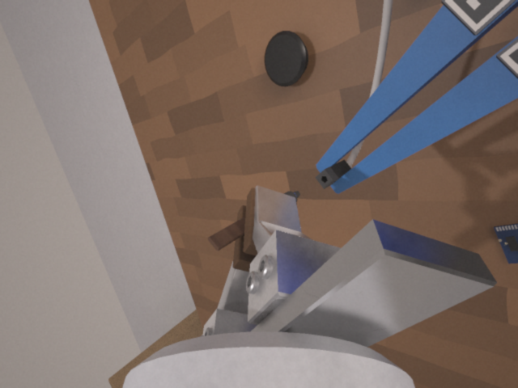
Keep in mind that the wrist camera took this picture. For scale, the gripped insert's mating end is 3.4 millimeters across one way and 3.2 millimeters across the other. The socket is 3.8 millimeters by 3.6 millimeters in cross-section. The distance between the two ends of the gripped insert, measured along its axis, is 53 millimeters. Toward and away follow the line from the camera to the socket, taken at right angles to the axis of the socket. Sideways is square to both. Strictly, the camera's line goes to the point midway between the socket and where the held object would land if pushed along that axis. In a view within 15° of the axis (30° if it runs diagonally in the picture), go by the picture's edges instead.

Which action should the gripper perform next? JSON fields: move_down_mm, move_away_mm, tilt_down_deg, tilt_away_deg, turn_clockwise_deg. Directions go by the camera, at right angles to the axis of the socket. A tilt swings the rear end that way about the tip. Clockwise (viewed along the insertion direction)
{"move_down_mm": 0.0, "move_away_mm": -0.1, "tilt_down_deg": -2, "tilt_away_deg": -1, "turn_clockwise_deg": 11}
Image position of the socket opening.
x=324, y=179
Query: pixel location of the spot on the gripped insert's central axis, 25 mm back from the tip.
x=264, y=213
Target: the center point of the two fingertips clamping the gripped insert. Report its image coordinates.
x=266, y=207
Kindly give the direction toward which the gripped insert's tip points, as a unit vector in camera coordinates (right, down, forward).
[0.65, -0.34, 0.68]
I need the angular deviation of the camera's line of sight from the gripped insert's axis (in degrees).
41
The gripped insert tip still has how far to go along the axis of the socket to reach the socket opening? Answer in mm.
26 mm
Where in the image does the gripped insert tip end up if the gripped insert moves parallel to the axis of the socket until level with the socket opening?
x=324, y=179
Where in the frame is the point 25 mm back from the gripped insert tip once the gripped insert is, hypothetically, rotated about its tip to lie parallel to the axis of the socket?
x=264, y=211
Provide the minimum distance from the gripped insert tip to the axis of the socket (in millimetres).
0
